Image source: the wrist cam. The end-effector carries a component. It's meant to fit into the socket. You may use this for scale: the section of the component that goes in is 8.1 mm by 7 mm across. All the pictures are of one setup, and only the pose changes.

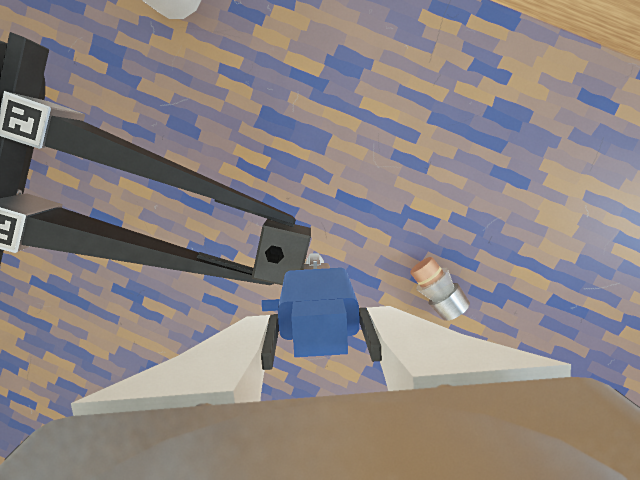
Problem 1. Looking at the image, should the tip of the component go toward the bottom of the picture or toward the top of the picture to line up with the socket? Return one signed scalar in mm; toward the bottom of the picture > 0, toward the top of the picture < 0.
-2
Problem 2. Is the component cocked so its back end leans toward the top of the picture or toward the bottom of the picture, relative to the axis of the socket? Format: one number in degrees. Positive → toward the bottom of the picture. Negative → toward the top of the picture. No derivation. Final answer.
0
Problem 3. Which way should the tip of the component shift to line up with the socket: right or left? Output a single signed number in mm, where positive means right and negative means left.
-18
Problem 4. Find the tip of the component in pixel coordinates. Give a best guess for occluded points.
(314, 260)

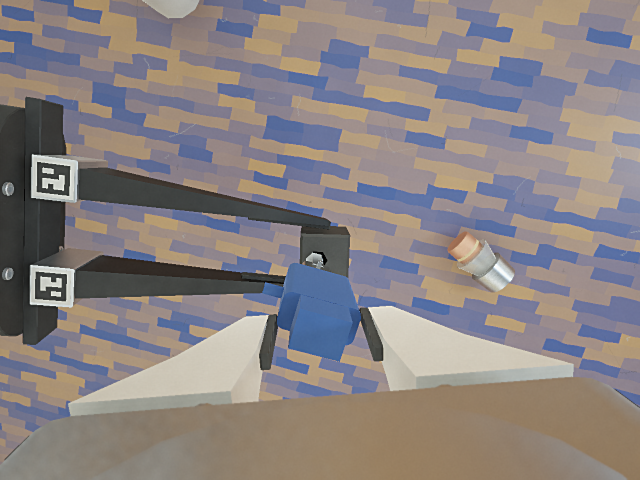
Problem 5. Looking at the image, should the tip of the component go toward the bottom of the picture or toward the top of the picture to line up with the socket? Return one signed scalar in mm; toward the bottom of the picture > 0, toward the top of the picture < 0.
0
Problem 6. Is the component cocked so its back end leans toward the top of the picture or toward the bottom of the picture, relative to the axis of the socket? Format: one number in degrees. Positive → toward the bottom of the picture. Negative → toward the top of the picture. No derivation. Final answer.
0
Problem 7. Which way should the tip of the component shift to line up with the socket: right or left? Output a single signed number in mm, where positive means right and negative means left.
1
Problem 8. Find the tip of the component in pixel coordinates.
(314, 260)

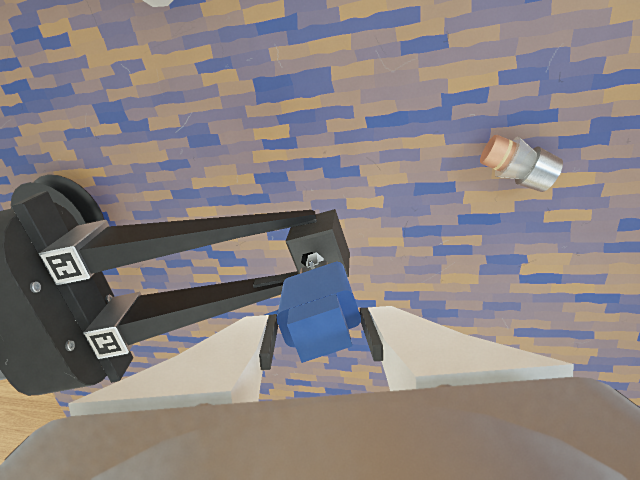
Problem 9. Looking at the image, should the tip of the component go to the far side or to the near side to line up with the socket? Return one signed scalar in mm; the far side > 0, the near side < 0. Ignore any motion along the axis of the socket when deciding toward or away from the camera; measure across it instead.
3
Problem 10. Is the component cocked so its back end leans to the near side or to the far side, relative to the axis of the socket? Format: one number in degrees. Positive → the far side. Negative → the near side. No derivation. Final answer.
-16
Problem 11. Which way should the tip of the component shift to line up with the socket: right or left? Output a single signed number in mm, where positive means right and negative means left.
-2
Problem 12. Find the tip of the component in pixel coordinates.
(314, 260)

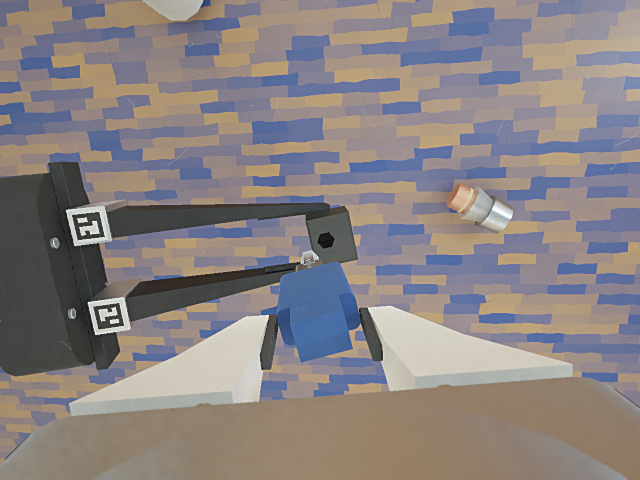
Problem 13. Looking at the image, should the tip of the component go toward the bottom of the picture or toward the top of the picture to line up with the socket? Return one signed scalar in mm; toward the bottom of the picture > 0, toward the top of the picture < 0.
-2
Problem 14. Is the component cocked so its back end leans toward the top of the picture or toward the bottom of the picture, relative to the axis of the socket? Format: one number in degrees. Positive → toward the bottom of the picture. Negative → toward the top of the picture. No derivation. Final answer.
0
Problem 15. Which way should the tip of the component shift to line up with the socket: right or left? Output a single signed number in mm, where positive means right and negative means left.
9
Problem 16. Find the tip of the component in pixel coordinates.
(309, 258)

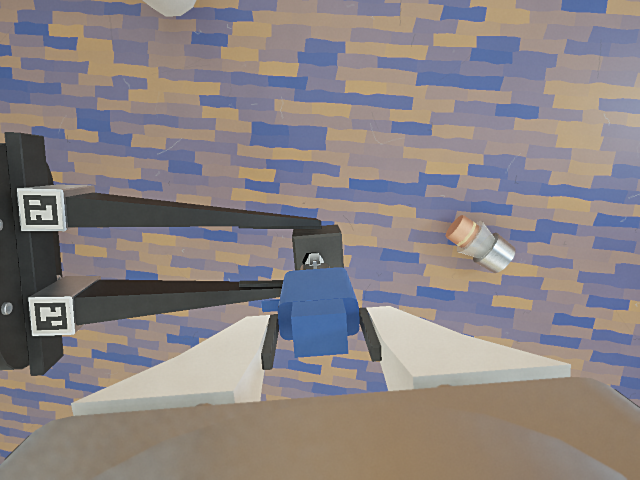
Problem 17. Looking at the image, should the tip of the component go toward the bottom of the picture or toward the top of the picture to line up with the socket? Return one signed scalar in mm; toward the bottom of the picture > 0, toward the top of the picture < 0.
1
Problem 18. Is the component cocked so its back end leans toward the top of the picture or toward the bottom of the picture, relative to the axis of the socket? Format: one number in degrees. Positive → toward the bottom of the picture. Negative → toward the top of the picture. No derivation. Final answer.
0
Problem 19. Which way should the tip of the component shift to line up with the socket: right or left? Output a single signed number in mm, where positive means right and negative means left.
-1
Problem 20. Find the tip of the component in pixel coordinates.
(314, 260)

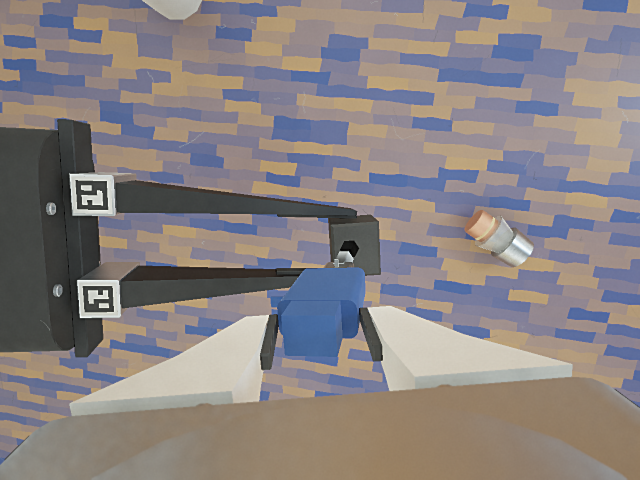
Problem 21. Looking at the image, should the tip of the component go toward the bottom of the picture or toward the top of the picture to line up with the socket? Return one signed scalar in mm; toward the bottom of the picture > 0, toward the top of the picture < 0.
-3
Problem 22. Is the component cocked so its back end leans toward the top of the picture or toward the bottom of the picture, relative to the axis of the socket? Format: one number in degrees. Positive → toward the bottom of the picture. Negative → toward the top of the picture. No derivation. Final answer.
1
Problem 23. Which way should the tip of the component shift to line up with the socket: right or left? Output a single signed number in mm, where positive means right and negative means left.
3
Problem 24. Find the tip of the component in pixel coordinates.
(344, 259)

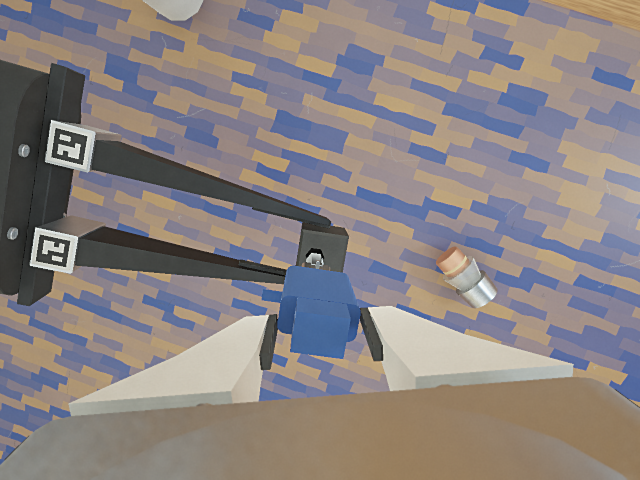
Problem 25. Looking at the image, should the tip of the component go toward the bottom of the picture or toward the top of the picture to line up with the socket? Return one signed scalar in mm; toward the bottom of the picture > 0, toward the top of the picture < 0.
0
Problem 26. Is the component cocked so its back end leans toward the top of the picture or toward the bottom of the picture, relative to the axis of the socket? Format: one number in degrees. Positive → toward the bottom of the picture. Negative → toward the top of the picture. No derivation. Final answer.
0
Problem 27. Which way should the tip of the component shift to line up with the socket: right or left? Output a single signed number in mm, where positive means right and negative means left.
0
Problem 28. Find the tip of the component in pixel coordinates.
(314, 260)

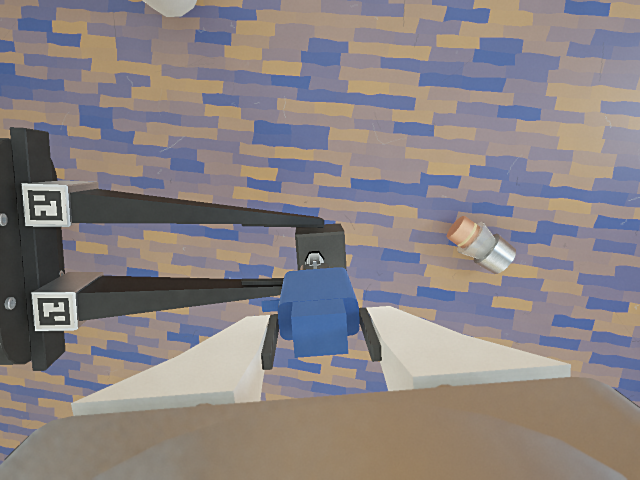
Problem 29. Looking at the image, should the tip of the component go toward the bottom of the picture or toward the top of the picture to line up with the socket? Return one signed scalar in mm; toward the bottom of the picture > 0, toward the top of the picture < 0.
0
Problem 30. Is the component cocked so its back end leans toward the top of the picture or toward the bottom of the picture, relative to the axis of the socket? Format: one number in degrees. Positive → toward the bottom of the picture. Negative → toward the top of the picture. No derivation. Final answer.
0
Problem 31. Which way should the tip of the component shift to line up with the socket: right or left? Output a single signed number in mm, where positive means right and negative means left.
0
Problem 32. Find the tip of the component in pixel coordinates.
(314, 260)
